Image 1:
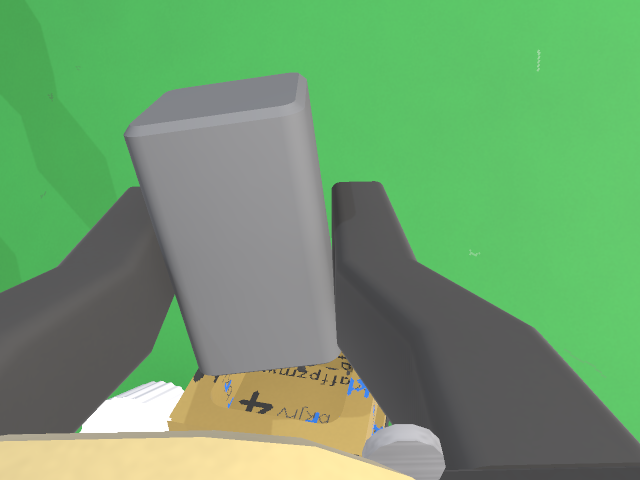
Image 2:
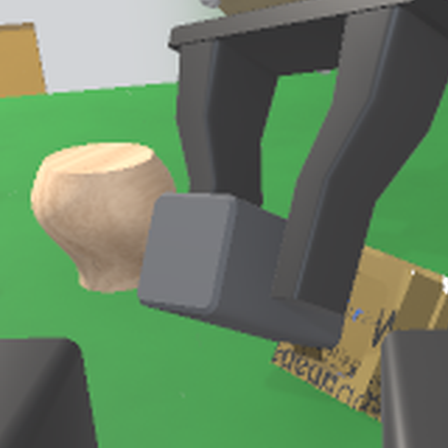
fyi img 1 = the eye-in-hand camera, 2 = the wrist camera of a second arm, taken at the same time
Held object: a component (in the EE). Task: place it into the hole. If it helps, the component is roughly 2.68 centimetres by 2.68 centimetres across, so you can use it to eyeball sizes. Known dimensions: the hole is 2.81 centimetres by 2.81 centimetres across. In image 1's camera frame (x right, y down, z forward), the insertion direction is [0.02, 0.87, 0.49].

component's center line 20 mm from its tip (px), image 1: [255, 242]
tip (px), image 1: [274, 328]
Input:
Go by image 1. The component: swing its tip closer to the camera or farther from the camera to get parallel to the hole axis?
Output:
farther
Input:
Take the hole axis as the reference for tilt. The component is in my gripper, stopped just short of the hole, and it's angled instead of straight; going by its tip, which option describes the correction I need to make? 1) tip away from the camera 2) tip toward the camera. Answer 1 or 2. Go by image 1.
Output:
1
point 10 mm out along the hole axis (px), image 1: [286, 331]
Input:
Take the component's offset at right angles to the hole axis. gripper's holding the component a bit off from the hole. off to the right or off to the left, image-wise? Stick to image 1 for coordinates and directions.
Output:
to the left
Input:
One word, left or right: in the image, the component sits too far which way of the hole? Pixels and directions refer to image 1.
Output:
left
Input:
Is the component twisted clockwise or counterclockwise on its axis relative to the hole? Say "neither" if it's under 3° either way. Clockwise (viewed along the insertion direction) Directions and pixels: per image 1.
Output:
counterclockwise
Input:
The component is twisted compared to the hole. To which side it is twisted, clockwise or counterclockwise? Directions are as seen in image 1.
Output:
Counterclockwise
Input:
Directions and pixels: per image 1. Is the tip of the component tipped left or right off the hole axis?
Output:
right
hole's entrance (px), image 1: [288, 366]
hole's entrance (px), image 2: [338, 319]
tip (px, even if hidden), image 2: [311, 295]
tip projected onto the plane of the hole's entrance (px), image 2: [346, 308]
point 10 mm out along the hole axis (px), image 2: [312, 310]
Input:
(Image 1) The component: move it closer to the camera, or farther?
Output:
Farther
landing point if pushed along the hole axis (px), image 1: [278, 377]
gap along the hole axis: 13 mm
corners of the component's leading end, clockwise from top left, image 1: [224, 301], [332, 288], [336, 362], [204, 377]
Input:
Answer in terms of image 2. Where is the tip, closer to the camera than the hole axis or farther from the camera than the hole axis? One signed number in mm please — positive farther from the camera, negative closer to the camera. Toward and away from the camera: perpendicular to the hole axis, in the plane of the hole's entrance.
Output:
-2
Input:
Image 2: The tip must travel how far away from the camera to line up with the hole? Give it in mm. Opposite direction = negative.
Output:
2
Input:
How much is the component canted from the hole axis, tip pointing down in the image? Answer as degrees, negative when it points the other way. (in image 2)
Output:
0
